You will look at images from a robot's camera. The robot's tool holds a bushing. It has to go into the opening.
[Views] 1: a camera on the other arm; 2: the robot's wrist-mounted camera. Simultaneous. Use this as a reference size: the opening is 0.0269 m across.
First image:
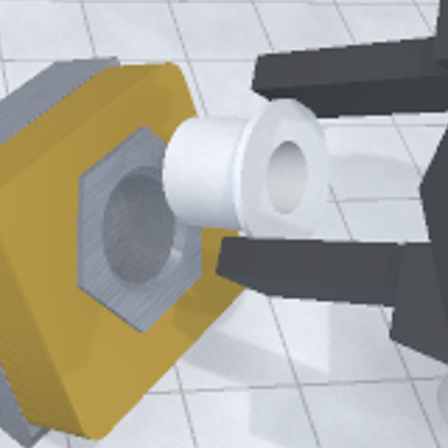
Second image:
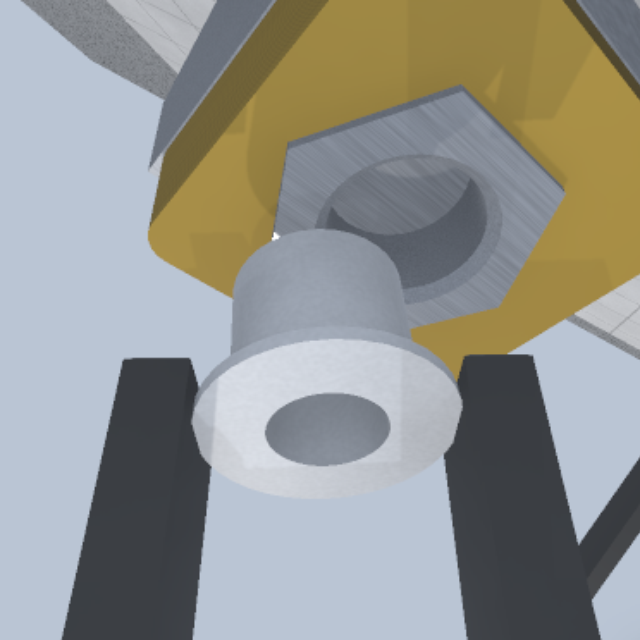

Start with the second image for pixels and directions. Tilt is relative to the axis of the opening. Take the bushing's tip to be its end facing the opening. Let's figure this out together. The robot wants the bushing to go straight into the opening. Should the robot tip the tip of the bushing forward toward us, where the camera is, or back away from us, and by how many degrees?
Forward toward us, 2 degrees.

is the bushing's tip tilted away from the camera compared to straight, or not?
yes

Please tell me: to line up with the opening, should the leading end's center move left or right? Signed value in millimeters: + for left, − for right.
-15.0

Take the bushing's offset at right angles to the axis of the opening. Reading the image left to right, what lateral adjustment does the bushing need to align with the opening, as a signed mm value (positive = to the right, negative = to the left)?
+15.0 mm
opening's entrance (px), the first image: [145, 229]
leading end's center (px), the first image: [197, 170]
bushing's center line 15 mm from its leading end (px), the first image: [249, 174]
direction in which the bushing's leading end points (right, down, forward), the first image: [-0.70, -0.04, 0.72]
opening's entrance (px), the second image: [406, 238]
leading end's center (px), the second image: [317, 298]
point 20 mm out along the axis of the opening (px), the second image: [420, 328]
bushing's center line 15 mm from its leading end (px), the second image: [323, 372]
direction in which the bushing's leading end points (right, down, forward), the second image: [-0.05, -0.79, 0.61]
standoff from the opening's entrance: 12.8 mm
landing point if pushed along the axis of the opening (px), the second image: [315, 243]
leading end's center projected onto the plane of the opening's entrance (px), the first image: [157, 169]
